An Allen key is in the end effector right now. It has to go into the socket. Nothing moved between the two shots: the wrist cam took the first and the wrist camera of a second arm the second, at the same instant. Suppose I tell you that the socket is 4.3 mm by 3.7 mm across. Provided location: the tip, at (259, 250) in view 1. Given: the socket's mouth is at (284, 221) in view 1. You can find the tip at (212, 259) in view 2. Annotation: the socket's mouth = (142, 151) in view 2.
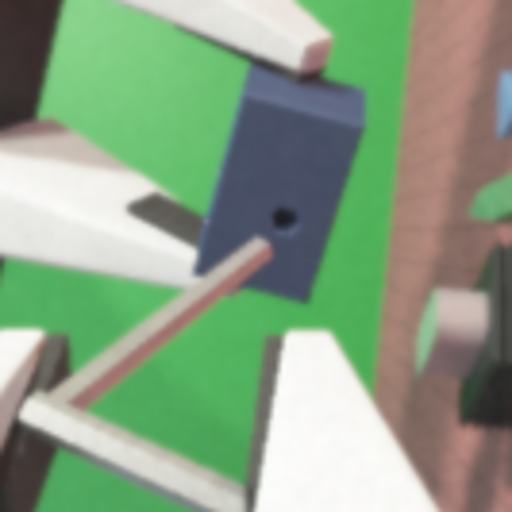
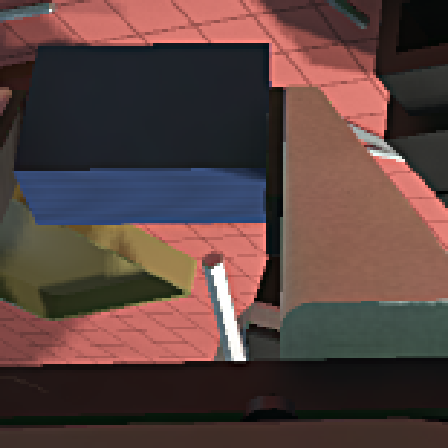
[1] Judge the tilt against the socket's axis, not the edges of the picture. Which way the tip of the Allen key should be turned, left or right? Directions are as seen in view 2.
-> It should be turned to the right.
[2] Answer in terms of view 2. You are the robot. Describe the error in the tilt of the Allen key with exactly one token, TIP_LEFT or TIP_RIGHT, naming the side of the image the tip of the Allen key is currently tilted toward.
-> TIP_LEFT
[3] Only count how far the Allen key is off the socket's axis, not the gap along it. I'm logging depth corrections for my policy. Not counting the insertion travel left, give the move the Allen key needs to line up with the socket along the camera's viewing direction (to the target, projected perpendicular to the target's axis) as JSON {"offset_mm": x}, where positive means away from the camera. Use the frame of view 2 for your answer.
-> {"offset_mm": 6}
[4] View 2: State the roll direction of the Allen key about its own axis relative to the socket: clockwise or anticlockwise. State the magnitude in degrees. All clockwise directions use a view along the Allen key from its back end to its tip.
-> Hard to tell from this view: somewhere between 23° clockwise and 8° anticlockwise. I'd look again from closer, or from another side.
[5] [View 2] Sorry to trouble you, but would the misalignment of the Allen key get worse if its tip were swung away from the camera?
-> Yes
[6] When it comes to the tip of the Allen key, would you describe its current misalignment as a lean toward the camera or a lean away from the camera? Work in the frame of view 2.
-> Away
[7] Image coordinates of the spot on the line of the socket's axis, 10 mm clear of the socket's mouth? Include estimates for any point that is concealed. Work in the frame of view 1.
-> (280, 251)
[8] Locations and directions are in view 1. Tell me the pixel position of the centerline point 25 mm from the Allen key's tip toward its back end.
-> (187, 307)
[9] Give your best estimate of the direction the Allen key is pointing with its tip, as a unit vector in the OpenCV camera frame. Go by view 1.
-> [0.22, -0.15, 0.96]
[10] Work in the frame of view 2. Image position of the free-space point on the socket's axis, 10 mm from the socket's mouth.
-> (150, 184)
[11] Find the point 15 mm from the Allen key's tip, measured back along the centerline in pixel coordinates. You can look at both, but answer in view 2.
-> (226, 319)
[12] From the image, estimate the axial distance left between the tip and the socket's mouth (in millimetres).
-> 28
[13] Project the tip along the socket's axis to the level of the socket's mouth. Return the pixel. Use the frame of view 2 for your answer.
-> (199, 175)
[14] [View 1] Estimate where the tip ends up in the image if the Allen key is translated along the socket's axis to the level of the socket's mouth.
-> (273, 165)
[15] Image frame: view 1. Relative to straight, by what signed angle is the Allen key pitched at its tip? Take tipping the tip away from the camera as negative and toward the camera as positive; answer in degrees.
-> -9°
